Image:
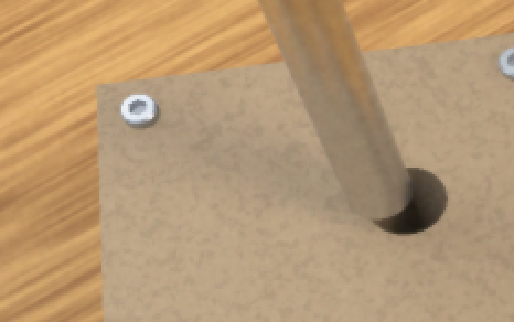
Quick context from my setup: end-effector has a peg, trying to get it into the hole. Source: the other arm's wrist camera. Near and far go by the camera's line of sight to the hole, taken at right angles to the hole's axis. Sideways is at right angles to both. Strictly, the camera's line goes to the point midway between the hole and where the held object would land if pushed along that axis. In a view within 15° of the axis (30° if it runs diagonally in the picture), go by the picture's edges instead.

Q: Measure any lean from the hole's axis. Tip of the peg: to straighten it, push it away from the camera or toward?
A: Away
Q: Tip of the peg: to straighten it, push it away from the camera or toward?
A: Away
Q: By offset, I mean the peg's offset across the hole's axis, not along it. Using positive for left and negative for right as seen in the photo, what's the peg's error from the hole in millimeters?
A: +2.7 mm
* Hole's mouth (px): [406, 200]
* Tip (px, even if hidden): [381, 197]
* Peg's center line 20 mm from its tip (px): [333, 80]
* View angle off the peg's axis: 42 degrees
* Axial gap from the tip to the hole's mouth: 1.6 mm
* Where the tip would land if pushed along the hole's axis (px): [384, 204]
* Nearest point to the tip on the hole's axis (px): [403, 193]
